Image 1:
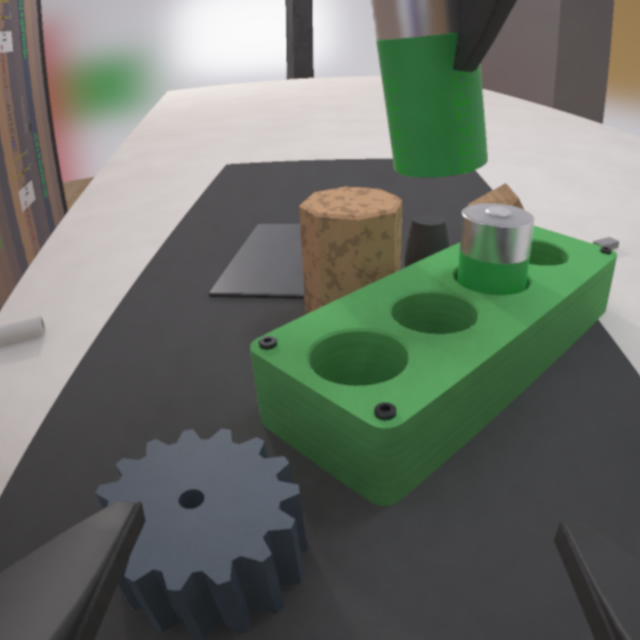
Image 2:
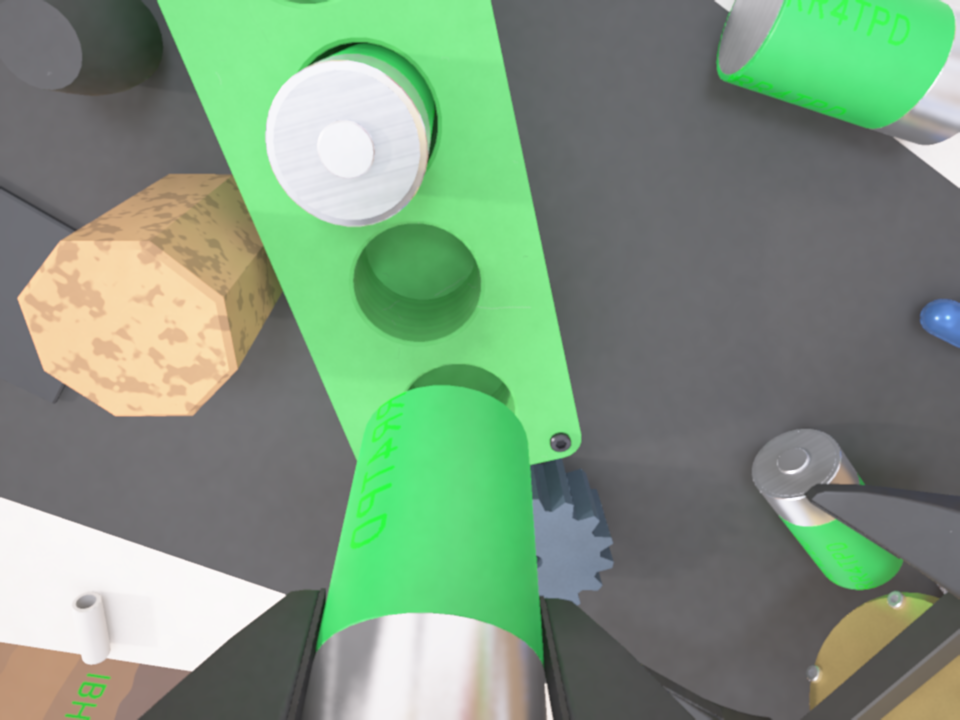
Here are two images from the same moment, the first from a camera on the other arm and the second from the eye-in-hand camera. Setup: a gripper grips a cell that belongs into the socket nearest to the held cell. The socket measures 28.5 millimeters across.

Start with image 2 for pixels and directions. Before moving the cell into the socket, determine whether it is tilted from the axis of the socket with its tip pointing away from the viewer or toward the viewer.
toward

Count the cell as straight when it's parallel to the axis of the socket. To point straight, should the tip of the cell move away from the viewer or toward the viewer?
away

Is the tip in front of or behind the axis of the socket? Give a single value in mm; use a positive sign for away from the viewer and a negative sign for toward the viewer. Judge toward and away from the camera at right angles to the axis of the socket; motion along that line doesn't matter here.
5.5
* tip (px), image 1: (441,163)
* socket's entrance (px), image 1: (434,310)
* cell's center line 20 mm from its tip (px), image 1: (433,93)
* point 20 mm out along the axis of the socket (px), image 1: (438,253)
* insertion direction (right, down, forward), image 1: [-0.01, 0.86, 0.51]
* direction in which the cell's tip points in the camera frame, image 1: [0.13, 0.83, 0.54]
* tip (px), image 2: (445,447)
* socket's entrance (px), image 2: (417,286)
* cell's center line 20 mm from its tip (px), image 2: (438,554)
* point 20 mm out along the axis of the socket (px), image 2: (412,326)
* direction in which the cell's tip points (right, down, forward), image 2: [0.01, -0.61, 0.79]
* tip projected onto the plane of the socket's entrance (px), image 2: (447,311)
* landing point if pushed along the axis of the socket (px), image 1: (432,323)

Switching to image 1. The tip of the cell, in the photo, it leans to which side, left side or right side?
right

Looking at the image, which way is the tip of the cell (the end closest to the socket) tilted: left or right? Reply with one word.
right
